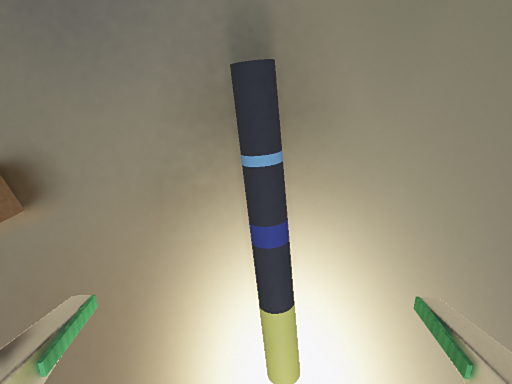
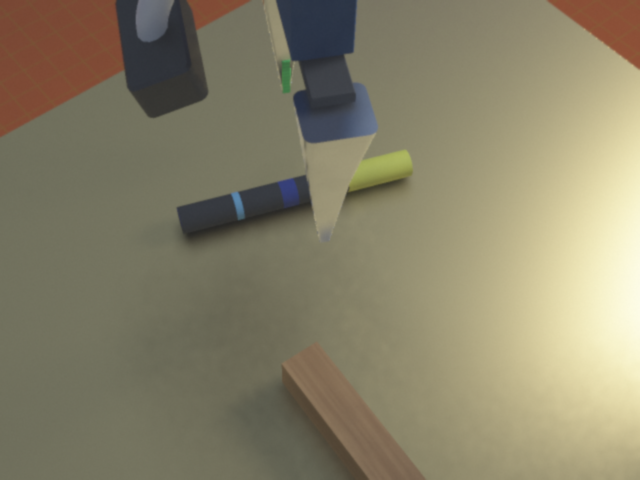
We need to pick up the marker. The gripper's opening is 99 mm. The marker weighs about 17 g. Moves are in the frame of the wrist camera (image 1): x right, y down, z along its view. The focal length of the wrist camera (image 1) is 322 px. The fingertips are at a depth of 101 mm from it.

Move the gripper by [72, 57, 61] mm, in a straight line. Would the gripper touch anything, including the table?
Yes.
